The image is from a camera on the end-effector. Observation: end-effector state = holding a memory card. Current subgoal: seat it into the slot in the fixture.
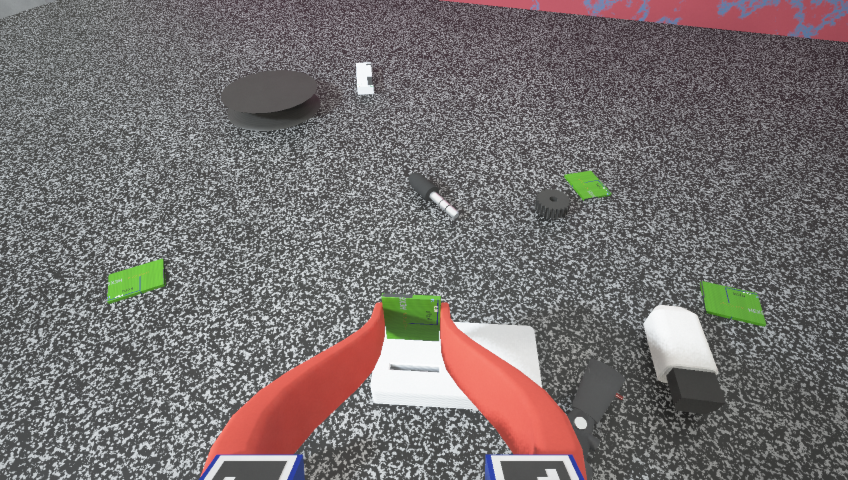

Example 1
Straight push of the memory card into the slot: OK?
Yes. It's lined up and straight, so push it straight in.
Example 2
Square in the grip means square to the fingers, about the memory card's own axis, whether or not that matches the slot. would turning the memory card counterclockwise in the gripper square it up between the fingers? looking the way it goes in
yes
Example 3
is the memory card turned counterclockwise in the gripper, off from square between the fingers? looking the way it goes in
no
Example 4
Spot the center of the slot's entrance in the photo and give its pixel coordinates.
(414, 367)
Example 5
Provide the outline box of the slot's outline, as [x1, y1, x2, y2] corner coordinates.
[389, 363, 439, 371]
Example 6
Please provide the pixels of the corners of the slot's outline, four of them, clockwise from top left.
(390, 363), (439, 366), (439, 371), (389, 368)
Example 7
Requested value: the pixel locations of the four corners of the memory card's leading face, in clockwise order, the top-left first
(387, 334), (439, 337), (439, 341), (386, 339)
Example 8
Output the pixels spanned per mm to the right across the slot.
2.0
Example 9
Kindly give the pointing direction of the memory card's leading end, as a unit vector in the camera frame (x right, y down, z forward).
[0.00, 0.70, 0.71]
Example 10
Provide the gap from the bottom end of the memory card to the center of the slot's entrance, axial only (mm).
27.4
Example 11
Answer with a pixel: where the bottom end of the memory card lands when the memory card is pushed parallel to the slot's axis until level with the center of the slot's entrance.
(414, 367)
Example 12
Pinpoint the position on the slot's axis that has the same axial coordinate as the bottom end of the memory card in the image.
(413, 338)
